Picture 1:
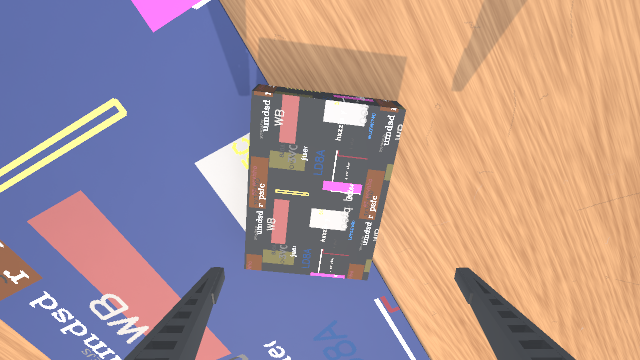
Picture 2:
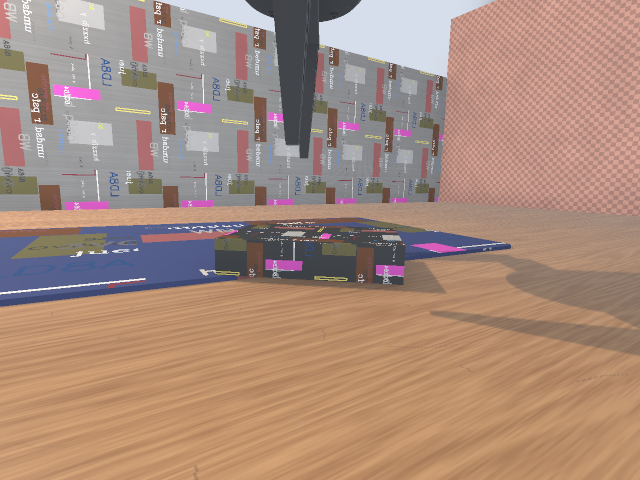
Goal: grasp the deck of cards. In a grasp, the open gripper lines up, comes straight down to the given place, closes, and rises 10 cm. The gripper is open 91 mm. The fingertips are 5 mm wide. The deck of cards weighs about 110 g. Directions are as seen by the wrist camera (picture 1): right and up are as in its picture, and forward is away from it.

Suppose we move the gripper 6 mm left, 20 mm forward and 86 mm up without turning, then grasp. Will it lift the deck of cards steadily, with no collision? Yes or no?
No
